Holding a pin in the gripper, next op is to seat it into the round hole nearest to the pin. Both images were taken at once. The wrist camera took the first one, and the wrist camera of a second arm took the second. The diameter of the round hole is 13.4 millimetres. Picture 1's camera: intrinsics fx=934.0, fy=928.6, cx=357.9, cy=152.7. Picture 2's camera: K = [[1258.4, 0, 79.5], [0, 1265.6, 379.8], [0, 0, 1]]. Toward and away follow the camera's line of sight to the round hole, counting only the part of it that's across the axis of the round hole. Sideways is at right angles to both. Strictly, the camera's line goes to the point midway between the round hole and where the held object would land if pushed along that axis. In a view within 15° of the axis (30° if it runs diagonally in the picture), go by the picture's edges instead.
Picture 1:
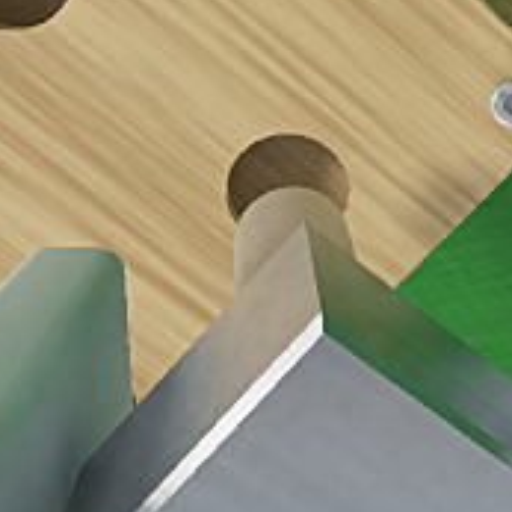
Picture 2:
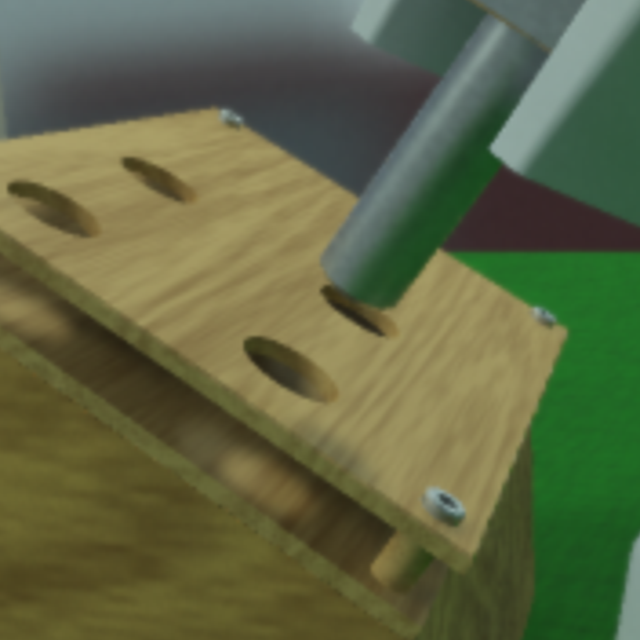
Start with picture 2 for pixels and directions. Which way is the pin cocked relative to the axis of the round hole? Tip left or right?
Left

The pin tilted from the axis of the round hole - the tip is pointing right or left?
Left

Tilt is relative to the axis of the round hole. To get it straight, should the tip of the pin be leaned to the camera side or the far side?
Lean it 6° to the camera side.

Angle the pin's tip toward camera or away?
toward
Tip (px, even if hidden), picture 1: (292, 235)
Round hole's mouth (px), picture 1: (288, 193)
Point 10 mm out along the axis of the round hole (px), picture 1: (282, 227)
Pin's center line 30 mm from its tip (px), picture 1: (317, 419)
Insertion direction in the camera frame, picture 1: [-0.01, -0.30, 0.96]
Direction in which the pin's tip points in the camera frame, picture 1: [-0.12, -0.31, 0.94]
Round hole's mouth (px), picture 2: (291, 369)
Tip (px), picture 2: (353, 286)
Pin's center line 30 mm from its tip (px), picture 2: (512, 65)
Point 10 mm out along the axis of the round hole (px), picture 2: (334, 301)
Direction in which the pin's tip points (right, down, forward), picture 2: [-0.44, 0.73, 0.52]
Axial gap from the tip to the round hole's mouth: 13 mm
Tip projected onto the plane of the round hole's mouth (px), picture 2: (297, 375)
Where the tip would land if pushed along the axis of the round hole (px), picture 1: (298, 189)
